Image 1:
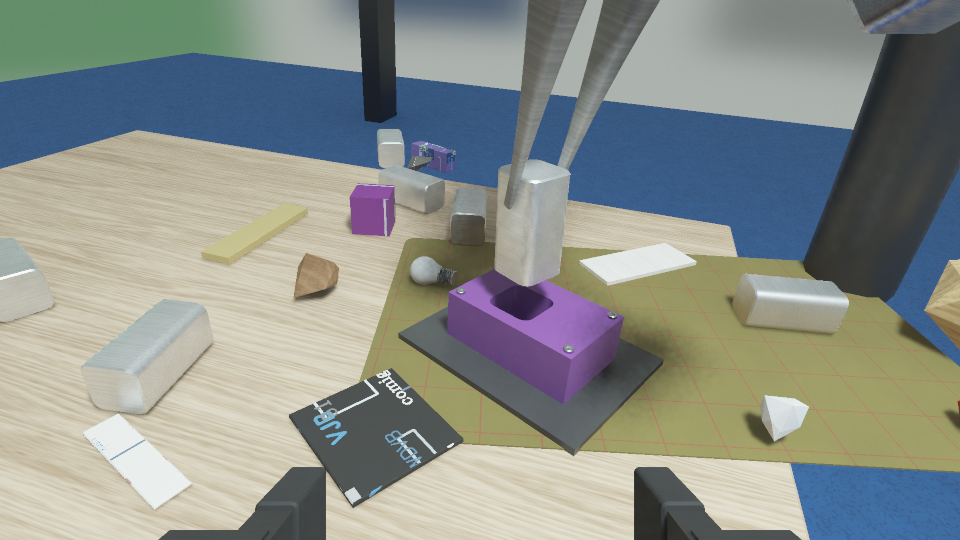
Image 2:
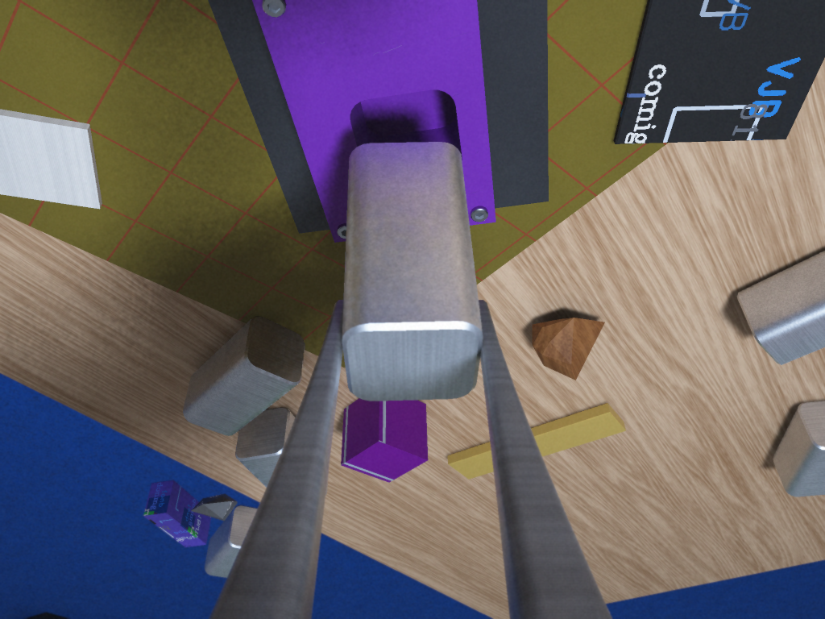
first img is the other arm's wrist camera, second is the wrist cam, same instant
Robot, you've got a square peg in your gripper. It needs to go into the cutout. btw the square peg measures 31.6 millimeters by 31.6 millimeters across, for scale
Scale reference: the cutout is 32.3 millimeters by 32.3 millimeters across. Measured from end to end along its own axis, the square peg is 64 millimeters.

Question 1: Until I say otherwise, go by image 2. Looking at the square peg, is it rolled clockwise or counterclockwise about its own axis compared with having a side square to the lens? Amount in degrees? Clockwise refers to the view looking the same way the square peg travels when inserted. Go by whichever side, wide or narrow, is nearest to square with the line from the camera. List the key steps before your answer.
Across its leading end, its midline runs from (355, 185) to (455, 183)
Square to the camera, that would run from (355, 186) to (455, 182)
So it's rolled about 1° clockwise
So: clockwise, 1°

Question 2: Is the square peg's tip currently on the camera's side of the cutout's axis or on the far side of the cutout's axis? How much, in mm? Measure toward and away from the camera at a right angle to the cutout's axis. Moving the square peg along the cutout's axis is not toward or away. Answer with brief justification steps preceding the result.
Image 2: leading end at (405, 184), cutout at (407, 139)
Image 1: leading end at (526, 271), cutout at (521, 302)
Let g be the gap along the axis, d the offset away from image 2's camera, and s the offset to the right in image 2
s ≈ -0.9 mm
In image 2 it looks 12.6 mm out along the axis: 0.59 g + 0.81 d = 12.6
In image 1 it looks 18.8 mm out along the axis: 0.84 g + 0.37 d - 0.39 s = 18.8
Solving: g = 22.2 mm, d = -0.7 mm
So: camera's side, 0.7 mm

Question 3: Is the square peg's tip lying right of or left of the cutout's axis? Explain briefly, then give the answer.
Leading end at (405, 184), cutout at (407, 139)
Gap along the axis ≈ 22.0 mm
Pushed straight in, it lands at (404, 138)
Its miss has a component of 2.9 px left
Scale that way ≈ 3.2 px/mm
Offset = 2.9 / 3.2 = 0.9 mm
So: left

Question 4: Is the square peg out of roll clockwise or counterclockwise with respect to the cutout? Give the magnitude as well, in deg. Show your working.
Across its leading end, its midline runs from (355, 185) to (455, 183)
Matched to the cutout, that would run from (356, 191) to (455, 177)
So it's rolled about 9° clockwise
So: clockwise, 9°

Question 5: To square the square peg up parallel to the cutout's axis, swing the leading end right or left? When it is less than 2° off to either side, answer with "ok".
ok

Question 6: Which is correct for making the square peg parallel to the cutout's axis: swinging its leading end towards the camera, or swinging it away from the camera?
away
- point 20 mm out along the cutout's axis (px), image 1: (524, 274)
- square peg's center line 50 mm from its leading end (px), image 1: (532, 193)
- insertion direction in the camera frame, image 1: [-0.05, 0.87, 0.49]
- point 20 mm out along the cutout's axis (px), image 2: (408, 180)
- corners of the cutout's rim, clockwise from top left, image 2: (345, 102), (453, 86), (464, 173), (367, 186)
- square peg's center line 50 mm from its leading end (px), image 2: (410, 320)
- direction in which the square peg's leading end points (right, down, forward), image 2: [-0.03, -0.78, 0.62]
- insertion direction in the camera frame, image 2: [-0.02, -0.76, 0.65]
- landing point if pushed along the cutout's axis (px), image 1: (523, 301)
